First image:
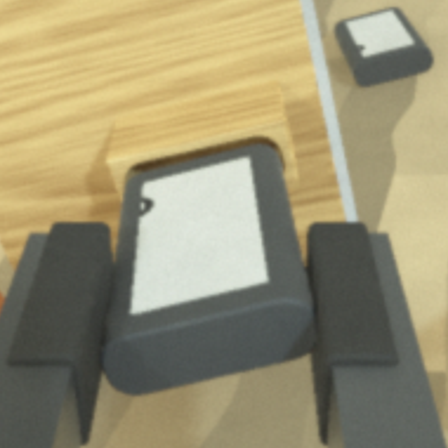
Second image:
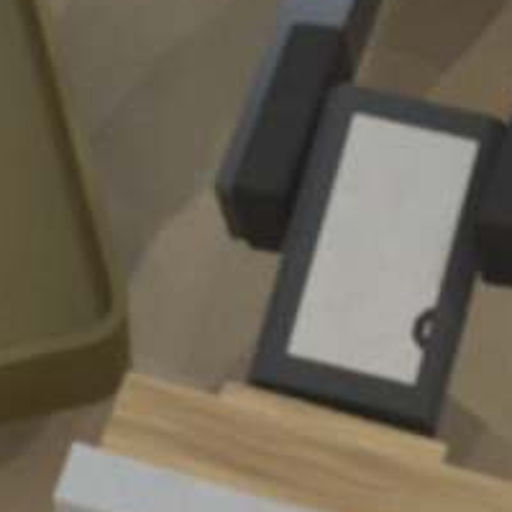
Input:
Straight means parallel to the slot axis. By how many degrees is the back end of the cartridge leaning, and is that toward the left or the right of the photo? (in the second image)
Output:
2.7°, toward the left.

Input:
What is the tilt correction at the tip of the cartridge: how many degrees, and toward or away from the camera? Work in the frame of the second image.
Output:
1.5° toward the camera

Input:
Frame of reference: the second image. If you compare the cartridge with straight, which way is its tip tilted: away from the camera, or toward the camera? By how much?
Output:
Away from the camera, 1.5 degrees
